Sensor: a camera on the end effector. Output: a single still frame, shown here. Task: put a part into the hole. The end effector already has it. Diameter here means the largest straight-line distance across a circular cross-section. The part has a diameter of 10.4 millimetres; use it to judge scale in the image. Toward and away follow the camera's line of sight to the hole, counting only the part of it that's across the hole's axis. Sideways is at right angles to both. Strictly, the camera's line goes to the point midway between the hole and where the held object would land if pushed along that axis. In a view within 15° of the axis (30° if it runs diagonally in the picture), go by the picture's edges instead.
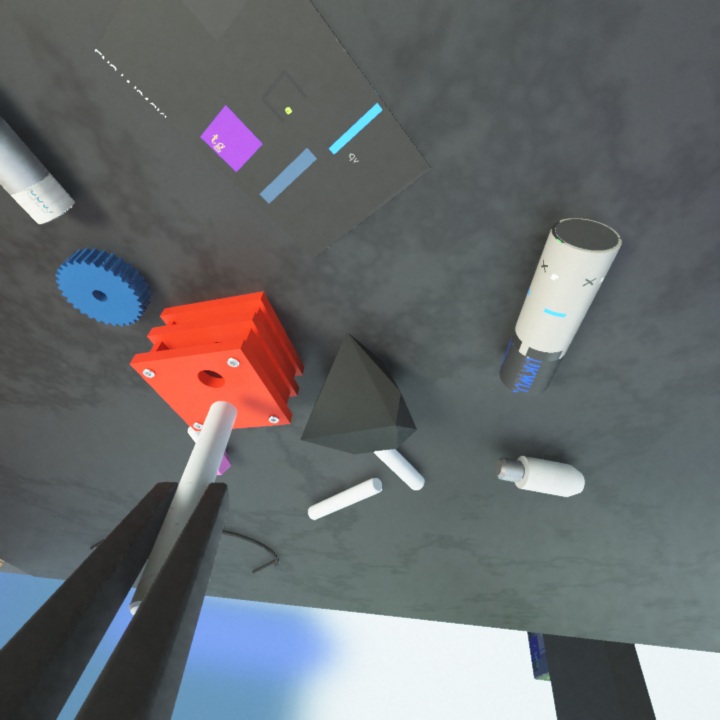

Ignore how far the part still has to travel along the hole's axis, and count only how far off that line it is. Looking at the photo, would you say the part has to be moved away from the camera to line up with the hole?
No

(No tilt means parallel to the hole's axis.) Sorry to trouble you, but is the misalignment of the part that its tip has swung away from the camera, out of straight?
Yes

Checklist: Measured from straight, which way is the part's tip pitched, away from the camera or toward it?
The tip is pitched 12° away from the camera.

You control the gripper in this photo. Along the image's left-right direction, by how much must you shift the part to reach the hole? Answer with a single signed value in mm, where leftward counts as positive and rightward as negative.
+9.2 mm

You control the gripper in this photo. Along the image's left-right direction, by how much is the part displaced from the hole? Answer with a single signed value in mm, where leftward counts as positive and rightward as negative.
-9.2 mm
